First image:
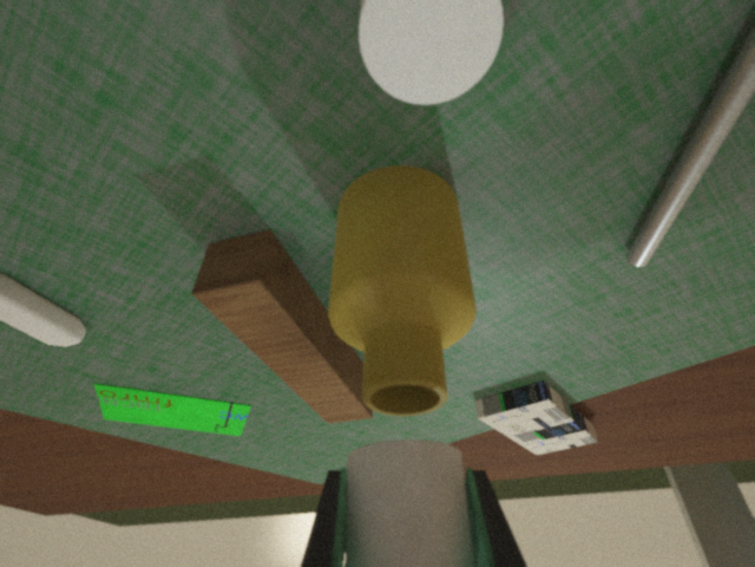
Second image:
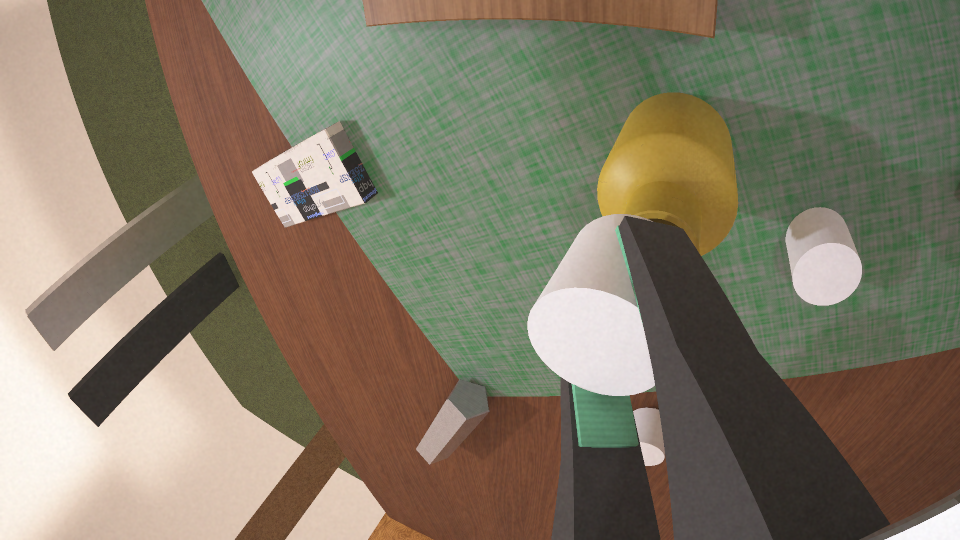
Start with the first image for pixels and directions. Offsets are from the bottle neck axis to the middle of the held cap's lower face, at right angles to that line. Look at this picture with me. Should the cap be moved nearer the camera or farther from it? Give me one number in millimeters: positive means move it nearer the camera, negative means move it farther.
+5.1 mm
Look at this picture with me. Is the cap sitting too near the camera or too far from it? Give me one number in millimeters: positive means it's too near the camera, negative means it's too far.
-5.1 mm
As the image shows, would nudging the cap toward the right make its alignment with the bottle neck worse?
No
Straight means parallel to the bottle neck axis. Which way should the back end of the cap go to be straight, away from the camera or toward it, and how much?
Toward the camera, 3 degrees.
